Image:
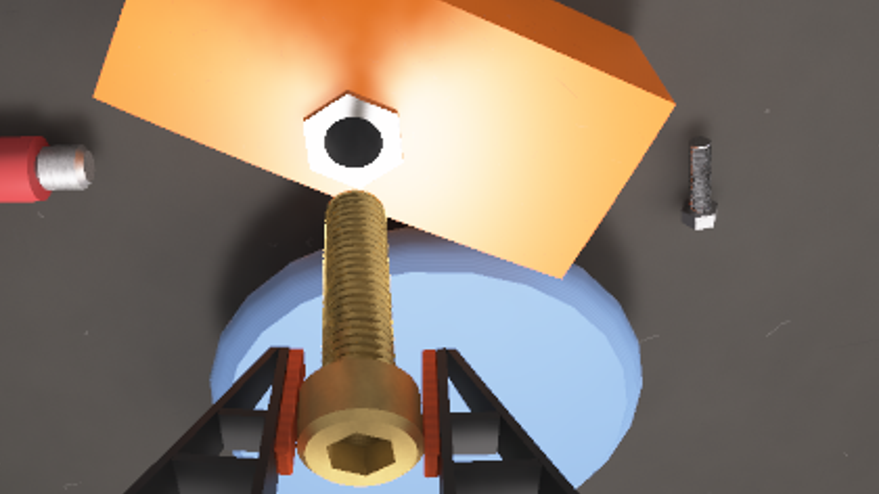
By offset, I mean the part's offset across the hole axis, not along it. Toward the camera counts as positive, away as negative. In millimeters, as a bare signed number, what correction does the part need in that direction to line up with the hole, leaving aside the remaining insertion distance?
8
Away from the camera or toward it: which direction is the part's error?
Away from the camera.
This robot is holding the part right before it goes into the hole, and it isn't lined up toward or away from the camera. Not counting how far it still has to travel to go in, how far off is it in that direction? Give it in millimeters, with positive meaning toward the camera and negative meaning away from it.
-8 mm
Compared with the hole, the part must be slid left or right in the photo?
Left
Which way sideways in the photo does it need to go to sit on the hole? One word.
left
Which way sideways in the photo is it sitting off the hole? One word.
right
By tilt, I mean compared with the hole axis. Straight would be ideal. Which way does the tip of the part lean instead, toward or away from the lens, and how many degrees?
Toward the lens, 3°
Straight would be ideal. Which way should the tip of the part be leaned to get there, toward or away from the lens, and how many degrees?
Away from the lens, 3°
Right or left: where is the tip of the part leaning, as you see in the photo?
left
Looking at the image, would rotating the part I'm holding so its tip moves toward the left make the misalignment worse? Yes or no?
Yes
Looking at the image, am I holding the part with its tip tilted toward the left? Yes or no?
Yes
